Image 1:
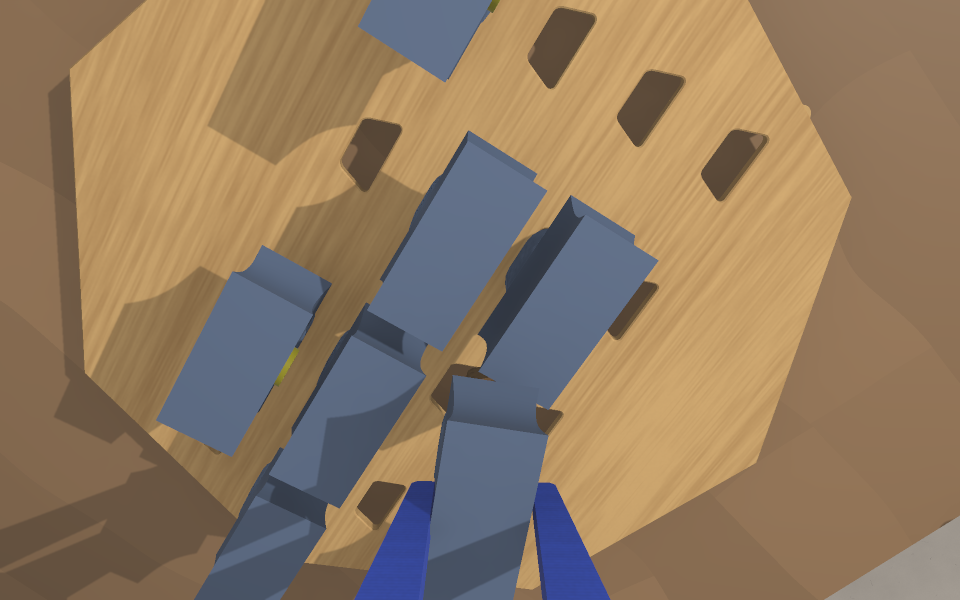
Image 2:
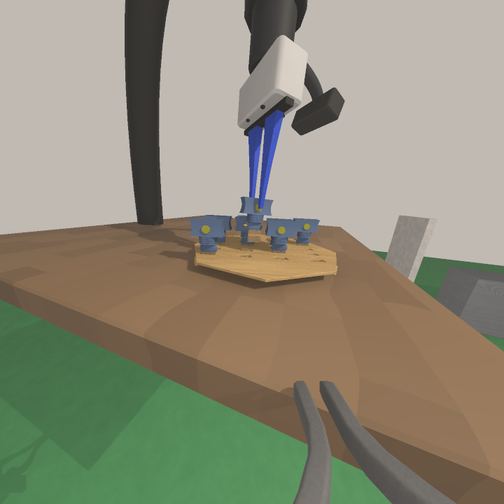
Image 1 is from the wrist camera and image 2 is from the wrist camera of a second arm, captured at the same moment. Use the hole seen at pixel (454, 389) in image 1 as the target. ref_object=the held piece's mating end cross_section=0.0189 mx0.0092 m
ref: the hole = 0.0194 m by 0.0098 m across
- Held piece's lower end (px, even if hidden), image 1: (481, 392)
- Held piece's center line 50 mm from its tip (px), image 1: (479, 501)
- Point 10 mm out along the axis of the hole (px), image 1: (454, 406)
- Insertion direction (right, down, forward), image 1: [-0.01, -0.34, 0.94]
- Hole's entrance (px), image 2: (246, 249)
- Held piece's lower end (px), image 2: (252, 241)
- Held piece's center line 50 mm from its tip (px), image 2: (256, 204)
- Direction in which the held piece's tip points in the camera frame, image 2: [-0.09, 0.96, 0.25]
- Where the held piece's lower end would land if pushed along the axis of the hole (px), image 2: (252, 250)
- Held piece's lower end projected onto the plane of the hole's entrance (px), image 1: (480, 370)

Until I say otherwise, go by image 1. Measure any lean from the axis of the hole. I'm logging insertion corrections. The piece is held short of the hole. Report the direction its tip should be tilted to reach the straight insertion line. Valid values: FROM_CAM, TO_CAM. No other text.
TO_CAM

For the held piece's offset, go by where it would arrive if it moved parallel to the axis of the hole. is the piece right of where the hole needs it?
yes

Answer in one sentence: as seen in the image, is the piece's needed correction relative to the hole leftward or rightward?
Its needed correction is leftward.

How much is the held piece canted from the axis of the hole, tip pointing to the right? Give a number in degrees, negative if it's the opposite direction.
1

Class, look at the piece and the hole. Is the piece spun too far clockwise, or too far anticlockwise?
anticlockwise

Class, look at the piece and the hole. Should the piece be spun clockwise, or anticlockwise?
clockwise

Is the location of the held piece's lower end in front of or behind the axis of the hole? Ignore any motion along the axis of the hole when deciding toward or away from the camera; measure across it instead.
In front

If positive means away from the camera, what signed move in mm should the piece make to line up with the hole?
+6.1 mm

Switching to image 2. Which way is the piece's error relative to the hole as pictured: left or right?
Right

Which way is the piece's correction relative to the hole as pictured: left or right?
Left
